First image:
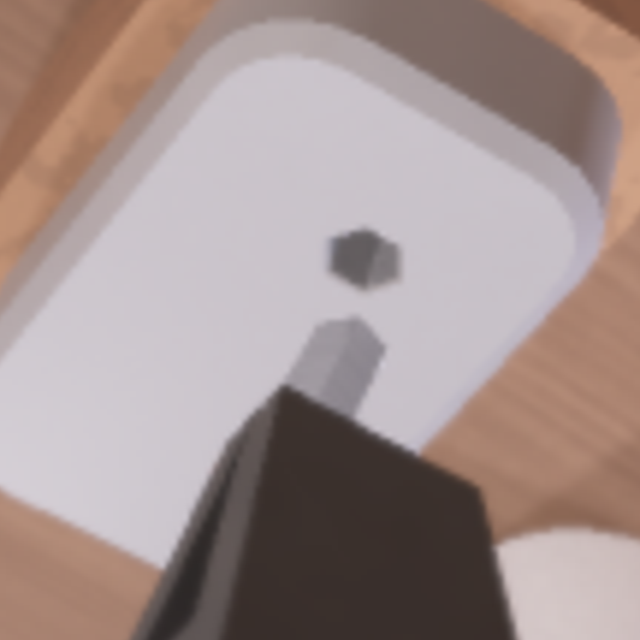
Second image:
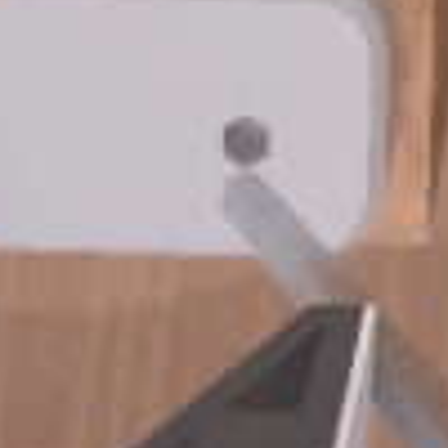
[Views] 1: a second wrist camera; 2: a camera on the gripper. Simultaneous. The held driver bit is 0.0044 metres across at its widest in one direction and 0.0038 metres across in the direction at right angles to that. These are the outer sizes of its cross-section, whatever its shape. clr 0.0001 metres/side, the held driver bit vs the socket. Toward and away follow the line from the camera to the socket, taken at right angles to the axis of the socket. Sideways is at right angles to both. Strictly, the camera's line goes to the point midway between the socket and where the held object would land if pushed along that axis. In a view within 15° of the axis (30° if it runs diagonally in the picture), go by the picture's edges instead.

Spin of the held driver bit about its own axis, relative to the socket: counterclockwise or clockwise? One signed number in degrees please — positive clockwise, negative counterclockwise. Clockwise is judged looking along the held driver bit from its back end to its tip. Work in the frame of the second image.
+16
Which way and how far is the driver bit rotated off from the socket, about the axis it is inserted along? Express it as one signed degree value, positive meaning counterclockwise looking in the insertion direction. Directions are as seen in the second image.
-16°
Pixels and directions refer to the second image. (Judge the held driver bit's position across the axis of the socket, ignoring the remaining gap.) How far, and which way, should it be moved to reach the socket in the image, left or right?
2 mm left
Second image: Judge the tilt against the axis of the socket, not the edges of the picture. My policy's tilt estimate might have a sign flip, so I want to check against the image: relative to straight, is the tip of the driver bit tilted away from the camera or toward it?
The tip is tilted away from the camera.
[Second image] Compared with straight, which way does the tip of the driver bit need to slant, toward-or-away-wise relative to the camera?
Toward the camera
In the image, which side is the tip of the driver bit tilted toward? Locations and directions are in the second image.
Left
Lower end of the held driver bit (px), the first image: (345, 353)
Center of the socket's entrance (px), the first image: (363, 261)
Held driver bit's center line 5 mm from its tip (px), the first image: (330, 381)
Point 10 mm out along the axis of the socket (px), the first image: (322, 387)
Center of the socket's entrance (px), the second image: (245, 142)
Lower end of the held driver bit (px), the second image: (244, 195)
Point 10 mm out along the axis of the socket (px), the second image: (222, 201)
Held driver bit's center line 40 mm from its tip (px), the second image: (393, 372)
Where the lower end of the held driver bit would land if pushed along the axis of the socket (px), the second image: (263, 144)
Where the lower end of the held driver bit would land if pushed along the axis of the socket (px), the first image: (380, 245)
